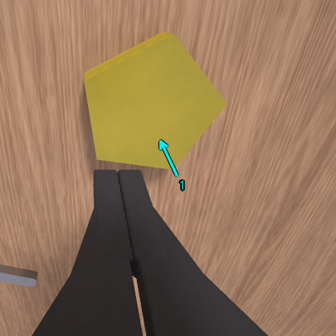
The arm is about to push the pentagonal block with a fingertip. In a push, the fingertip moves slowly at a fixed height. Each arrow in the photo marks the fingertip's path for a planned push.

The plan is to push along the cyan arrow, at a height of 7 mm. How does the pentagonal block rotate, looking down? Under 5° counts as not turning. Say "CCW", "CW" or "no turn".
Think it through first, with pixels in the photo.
The push goes from [176, 175] to [160, 141].
In the photo, it goes mostly up.
The center of mass is at [146, 108].
The push's line passes through the center of mass.
Pushing up, through the center of mass, slides it with almost no turn.
Answer: no turn
